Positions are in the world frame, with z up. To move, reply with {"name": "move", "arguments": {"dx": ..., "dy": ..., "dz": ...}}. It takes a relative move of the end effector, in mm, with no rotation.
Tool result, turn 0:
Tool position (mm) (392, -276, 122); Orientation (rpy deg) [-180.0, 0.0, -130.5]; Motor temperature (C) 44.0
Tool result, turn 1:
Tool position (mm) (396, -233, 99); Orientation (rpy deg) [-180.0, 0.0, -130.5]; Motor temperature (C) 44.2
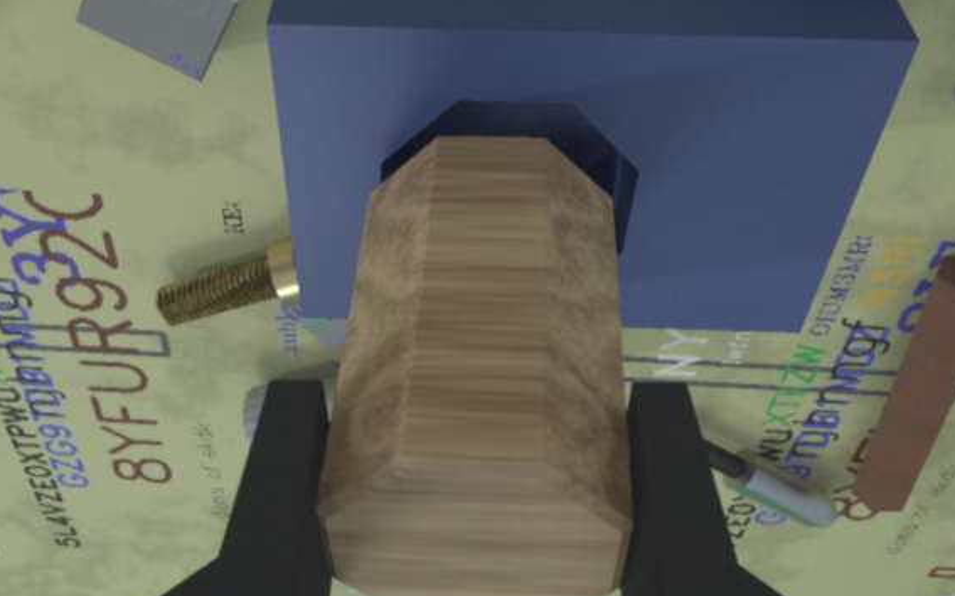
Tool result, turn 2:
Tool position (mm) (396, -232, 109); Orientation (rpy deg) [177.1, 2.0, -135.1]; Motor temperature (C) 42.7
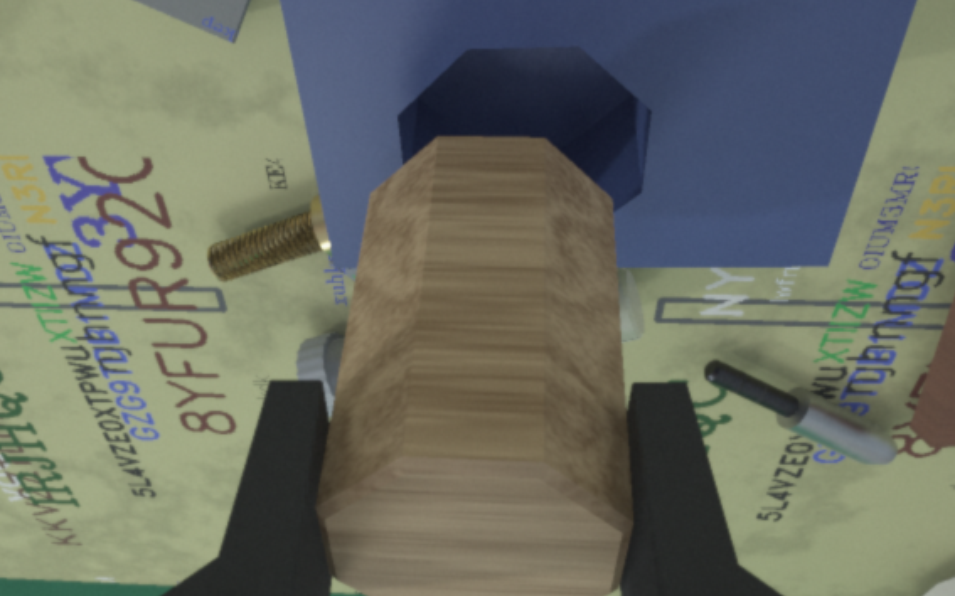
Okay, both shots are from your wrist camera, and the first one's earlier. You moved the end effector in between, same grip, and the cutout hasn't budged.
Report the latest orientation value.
[177.1, 2.0, -135.1]
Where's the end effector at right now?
(396, -232, 109)
